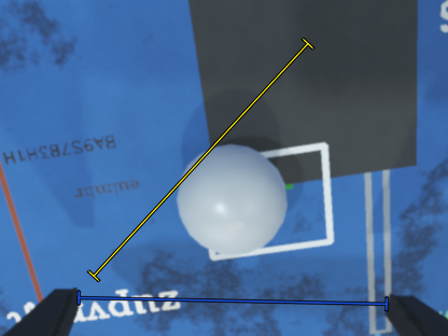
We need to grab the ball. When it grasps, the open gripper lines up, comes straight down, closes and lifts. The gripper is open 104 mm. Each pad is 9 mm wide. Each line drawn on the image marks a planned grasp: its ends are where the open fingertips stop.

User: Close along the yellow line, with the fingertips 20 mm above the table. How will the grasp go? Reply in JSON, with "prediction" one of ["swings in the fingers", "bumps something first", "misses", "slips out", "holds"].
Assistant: {"prediction": "slips out"}
